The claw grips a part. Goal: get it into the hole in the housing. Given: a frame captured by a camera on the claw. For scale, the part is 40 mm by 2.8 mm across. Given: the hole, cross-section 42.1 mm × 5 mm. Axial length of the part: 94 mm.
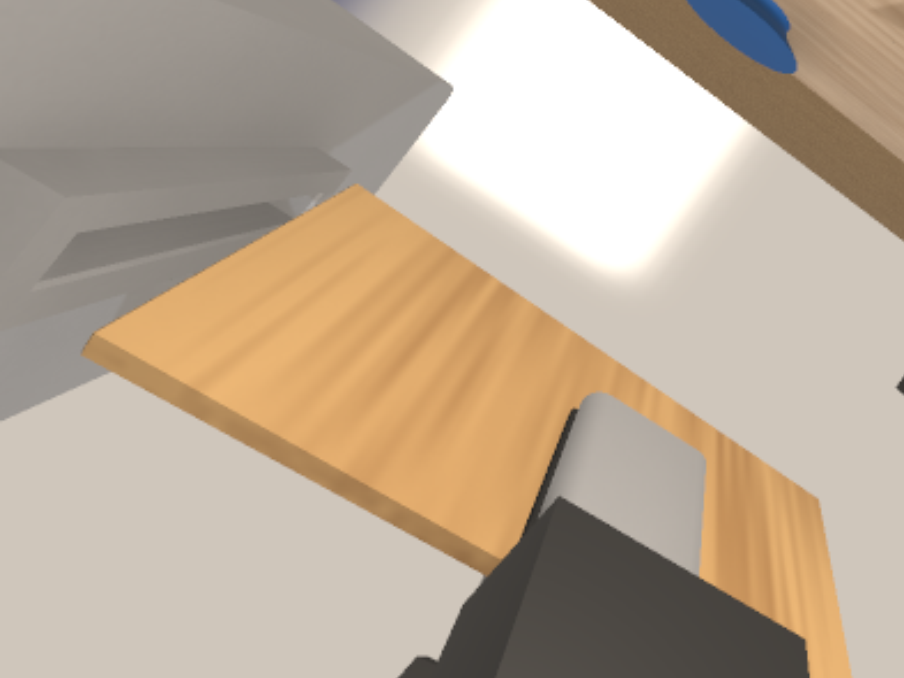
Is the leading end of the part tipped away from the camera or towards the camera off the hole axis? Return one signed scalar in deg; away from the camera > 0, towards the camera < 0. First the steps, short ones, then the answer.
Leading end at [253, 246]
50 mm back along its center line: [599, 463]
If it were straight, that would be at [606, 460]
The difference has a component of 4.7 px away from the camera
At about 1.93 px/mm, that's 4.7 / 1.93 = 2.4 mm
Its rear end leans asin(2.4 / 50) = 3° that way, so its leading end points towards the camera
=> -3

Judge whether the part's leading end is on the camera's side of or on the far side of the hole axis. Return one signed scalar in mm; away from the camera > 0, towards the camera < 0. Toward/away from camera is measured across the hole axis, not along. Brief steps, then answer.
Leading end at [253, 246], hole at [221, 227]
Gap along the axis ≈ 3.9 mm
Pushed straight in, it lands at [221, 226]
Its miss has a component of 0.1 px towards the camera
Scale that way ≈ 3.32 px/mm
Offset = 0.1 / 3.32 = 0.0 mm
=> 0.0

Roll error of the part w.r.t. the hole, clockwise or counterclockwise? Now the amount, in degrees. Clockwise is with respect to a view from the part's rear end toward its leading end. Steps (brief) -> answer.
Across its leading end, its midline runs from [247, 254] to [258, 237]
Matched to the hole, that would run from [245, 255] to [261, 236]
So it's rolled about 18° counterclockwise
=> 18° counterclockwise

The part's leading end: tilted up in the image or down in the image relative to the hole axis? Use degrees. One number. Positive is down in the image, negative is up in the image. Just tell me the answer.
-1

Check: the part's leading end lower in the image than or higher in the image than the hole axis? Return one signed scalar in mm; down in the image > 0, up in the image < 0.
-0.1
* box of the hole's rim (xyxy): [38, 195, 320, 286]
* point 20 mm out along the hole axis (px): [377, 321]
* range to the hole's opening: 9.2 cm
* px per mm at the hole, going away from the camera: 3.3
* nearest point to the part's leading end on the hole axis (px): [252, 246]
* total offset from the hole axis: 0.1 mm
